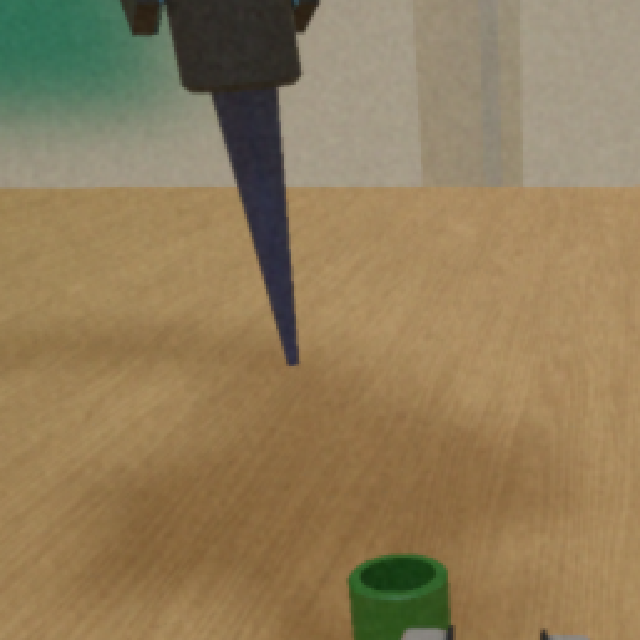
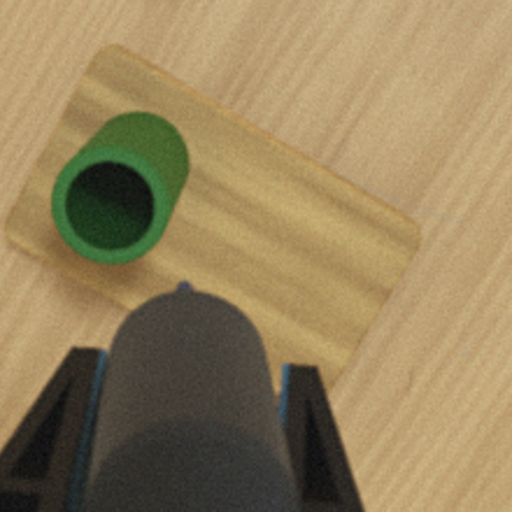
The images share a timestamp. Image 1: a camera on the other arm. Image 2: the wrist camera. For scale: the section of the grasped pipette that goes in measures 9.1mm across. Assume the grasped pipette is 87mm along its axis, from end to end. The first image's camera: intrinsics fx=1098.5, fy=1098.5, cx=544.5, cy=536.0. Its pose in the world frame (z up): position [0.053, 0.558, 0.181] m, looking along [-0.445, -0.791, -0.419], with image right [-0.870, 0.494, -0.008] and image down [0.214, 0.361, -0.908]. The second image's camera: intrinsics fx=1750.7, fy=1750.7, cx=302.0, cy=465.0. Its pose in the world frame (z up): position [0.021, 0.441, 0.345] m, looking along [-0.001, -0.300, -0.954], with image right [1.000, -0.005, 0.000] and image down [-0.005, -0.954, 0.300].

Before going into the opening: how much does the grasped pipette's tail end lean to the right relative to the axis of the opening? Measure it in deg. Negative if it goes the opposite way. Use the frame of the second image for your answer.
+4
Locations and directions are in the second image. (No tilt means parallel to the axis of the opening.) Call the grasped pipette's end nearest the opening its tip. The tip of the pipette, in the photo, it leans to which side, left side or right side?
left
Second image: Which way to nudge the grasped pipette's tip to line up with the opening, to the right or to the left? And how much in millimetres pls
13 mm left
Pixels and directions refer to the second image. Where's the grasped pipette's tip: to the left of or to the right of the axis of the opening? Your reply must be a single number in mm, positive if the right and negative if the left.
+13
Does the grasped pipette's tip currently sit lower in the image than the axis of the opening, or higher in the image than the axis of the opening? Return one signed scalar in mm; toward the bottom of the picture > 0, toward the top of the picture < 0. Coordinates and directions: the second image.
+4
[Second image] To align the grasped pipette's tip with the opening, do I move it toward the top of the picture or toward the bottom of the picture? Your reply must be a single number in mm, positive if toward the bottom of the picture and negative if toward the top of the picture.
-4
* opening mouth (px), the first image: (398,574)
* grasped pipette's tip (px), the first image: (293,363)
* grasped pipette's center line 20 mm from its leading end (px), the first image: (269,229)
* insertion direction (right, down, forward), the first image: [0.01, 0.91, 0.42]
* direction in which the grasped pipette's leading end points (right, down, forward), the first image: [0.07, 0.89, 0.45]
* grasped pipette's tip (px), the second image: (184,287)
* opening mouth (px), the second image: (110,206)
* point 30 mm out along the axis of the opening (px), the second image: (84,244)
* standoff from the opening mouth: 37 mm
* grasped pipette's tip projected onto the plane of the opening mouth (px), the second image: (201,234)
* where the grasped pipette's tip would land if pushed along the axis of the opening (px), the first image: (316,582)
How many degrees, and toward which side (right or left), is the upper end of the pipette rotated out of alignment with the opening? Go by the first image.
4° to the left
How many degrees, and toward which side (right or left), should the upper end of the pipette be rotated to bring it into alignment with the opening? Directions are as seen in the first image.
4° to the right
